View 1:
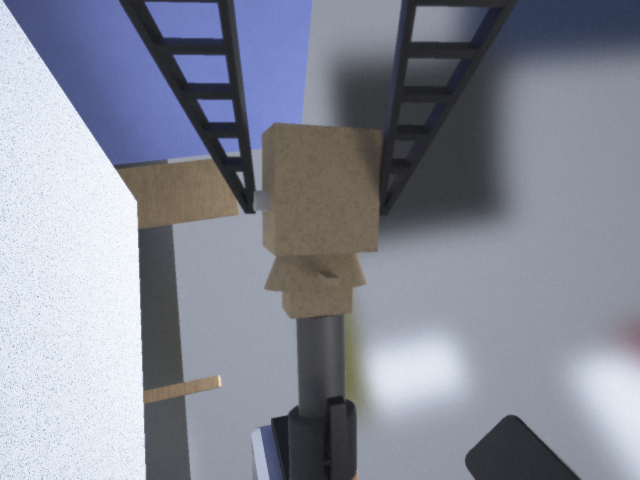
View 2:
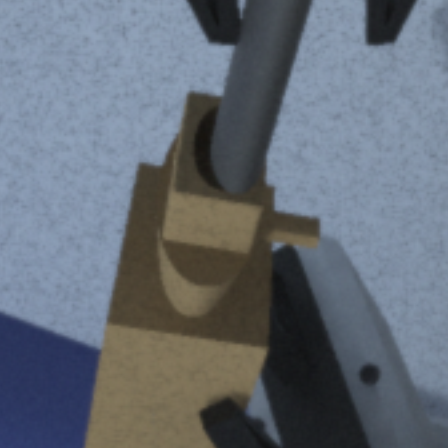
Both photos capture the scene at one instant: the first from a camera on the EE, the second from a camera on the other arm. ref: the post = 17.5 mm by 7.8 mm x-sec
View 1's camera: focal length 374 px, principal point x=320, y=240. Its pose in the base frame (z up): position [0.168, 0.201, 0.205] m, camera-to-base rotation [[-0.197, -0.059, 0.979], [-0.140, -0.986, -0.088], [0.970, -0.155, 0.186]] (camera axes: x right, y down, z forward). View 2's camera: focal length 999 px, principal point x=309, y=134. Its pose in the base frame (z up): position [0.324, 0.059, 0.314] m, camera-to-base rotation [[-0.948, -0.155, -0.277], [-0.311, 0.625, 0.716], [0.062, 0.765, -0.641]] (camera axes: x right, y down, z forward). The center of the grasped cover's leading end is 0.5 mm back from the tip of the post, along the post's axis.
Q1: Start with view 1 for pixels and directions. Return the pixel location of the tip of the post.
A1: x=320, y=313
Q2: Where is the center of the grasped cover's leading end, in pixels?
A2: x=316, y=310
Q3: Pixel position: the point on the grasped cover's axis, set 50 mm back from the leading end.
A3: x=318, y=166
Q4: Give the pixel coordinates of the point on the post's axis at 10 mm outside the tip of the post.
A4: x=320, y=285
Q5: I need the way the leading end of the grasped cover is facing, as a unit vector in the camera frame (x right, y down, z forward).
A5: [-0.01, 0.99, 0.13]
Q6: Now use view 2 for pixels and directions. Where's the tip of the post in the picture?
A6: x=238, y=149
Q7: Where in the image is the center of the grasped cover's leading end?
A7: x=224, y=145
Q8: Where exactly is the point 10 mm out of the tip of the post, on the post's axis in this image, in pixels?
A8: x=225, y=196
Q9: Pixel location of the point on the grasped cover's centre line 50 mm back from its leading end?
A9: x=172, y=354
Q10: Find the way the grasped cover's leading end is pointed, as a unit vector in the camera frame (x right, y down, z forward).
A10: [0.23, -0.74, -0.63]
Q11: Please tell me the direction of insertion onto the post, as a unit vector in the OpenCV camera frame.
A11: [0.23, -0.71, -0.66]
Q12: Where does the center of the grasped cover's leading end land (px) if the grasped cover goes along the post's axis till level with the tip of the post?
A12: x=224, y=142
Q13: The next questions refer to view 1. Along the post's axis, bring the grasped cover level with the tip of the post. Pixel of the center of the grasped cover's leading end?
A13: x=316, y=312
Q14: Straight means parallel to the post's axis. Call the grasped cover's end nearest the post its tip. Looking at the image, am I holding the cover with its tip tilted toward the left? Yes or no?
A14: Yes
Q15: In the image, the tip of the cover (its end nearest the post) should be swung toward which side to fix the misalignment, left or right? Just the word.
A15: right
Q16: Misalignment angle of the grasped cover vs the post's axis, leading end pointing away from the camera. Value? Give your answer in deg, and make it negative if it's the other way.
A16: -1
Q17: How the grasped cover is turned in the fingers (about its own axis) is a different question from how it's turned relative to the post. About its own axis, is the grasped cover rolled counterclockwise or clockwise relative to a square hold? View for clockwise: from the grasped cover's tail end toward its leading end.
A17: Counterclockwise
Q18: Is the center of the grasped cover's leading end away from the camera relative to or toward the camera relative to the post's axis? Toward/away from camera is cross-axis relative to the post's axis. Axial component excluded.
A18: Away
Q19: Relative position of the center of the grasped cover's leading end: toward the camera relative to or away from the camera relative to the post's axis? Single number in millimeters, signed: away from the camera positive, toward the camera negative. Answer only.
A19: 1.7
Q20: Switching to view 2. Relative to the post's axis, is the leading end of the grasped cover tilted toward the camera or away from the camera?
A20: Away
